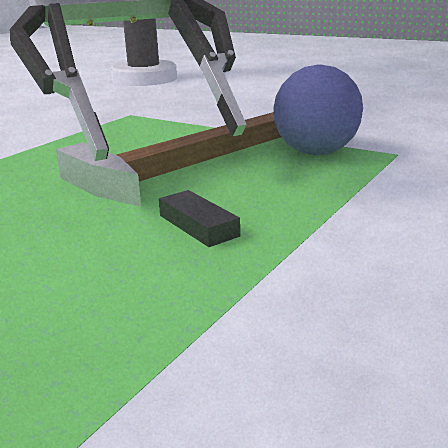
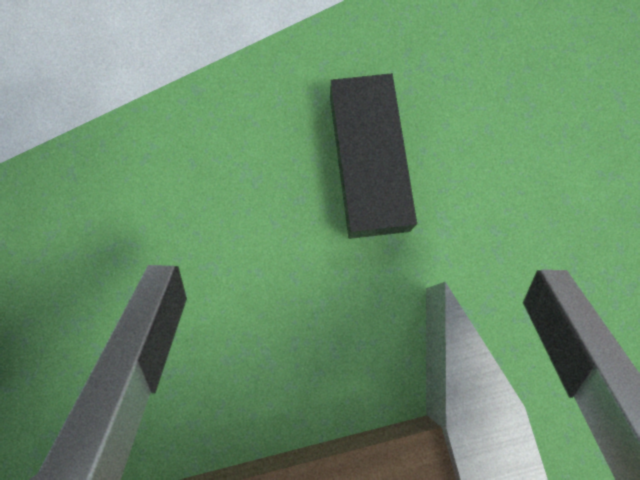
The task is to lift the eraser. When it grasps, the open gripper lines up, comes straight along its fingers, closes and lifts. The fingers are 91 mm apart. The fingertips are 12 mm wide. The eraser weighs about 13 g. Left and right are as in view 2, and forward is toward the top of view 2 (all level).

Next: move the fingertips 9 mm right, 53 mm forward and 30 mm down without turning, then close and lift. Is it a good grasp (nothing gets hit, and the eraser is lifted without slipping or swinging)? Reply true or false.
true

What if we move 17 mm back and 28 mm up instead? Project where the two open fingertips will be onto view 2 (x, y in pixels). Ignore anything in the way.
(134, 355) and (605, 360)

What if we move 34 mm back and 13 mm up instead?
(154, 432) and (573, 436)
